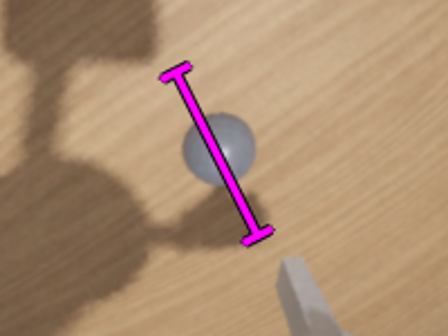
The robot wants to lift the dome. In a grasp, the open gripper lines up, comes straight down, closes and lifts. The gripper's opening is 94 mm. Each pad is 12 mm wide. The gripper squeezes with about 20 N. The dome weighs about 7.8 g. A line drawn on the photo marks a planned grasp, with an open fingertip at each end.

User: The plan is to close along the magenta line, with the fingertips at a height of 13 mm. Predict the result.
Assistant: It slips out of the fingers as they lift.
